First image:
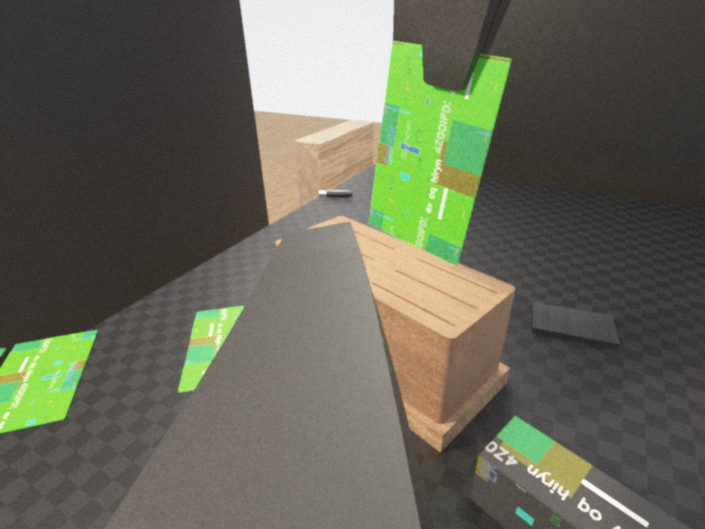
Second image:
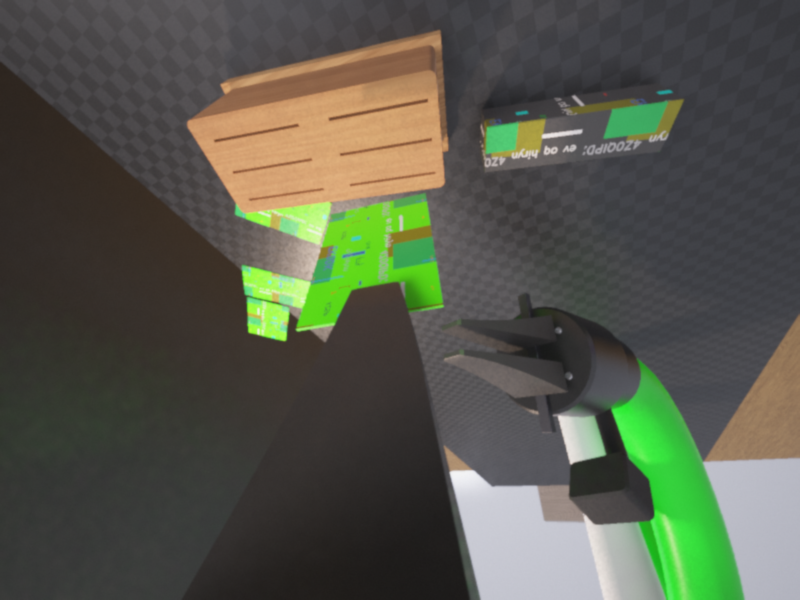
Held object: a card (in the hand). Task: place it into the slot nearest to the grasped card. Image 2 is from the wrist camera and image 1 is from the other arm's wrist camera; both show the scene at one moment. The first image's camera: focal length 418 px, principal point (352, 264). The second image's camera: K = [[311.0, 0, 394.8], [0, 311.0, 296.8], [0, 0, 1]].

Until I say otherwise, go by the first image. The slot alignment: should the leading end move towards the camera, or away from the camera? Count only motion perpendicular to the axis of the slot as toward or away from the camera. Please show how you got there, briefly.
The first image: leading end at (409, 243), slot at (410, 302)
The second image: leading end at (377, 204), slot at (391, 179)
Let g be the gap along the axis, d the offset away from the first image's camera, and s the offset to the right in the first image
s ≈ -2.1 mm
In the first image it looks 29.1 mm out along the axis: 0.82 g + 0.57 d = 29.1
In the second image it looks -5.3 mm across the axis (right is positive): -0.85 d + 0.53 s = -5.3
Solving: g = 32.1 mm, d = 4.9 mm
Answer: Towards
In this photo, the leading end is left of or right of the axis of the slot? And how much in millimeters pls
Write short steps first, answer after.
Leading end at (409, 243), slot at (410, 302)
Gap along the axis ≈ 32.1 mm
Pushed straight in, it lands at (407, 297)
Its miss has a component of 4.0 px left
Scale that way ≈ 1.91 px/mm
Offset = 4.0 / 1.91 = 2.1 mm
Answer: Left, 2.1 mm
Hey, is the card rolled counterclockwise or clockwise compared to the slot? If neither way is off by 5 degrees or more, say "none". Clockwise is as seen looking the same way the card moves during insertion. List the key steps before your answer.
Across its leading end, its midline runs from (371, 224) to (454, 264)
Matched to the slot, that would run from (372, 224) to (452, 265)
So it's rolled about 3° counterclockwise
Answer: none
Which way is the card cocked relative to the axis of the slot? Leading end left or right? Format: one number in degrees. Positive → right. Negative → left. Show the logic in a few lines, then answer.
Leading end at (409, 243)
50 mm back along its center line: (429, 142)
If it were straight, that would be at (415, 141)
The difference has a component of 13.5 px right
At about 2.33 px/mm, that's 13.5 / 2.33 = 5.8 mm
Its back end leans asin(5.8 / 50) = 7° that way, so its leading end points left
Answer: -7
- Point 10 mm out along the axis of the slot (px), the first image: (411, 286)
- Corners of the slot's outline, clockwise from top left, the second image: (350, 183), (434, 171), (434, 174), (350, 186)
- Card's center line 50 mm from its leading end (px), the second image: (372, 258)
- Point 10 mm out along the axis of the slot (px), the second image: (389, 187)
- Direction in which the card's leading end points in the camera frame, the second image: [0.00, -0.69, 0.73]
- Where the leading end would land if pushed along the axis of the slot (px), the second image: (383, 176)
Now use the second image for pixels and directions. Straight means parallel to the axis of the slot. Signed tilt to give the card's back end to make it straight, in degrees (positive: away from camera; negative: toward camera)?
+6°
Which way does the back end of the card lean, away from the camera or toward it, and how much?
Toward the camera, 6 degrees.
